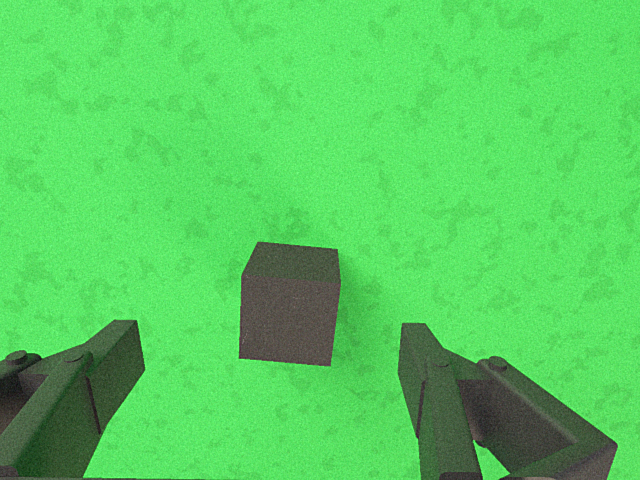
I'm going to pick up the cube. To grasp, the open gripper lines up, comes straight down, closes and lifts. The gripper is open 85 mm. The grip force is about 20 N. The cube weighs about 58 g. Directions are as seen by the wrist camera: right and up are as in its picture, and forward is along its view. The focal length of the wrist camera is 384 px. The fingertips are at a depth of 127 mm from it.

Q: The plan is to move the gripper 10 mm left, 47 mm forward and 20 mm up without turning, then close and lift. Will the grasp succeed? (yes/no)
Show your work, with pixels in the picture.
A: Open fingertips: (166, 272) and (354, 274)
Their height above the table: 21 mm
Way in: clear.
The fingers overlap it by 19 mm from their tips.
Width at the pads: 41 mm
Once gripped, the pads press on it head-on.
Weight: about 58 g
Center of mass: (291, 299), 15 mm horizontally from the middle of where it's gripped
The pads can hold that.
Answer: yes

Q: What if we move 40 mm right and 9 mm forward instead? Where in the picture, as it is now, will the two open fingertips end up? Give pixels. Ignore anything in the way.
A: (265, 339) and (507, 341)

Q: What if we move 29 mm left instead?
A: (53, 347) and (311, 350)

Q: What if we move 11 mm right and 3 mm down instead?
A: (173, 355) and (431, 358)

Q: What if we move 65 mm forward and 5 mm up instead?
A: (201, 299) and (371, 301)

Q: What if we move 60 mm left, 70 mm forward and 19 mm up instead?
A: (88, 271) and (254, 272)

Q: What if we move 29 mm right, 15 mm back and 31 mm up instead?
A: (215, 252) and (509, 255)
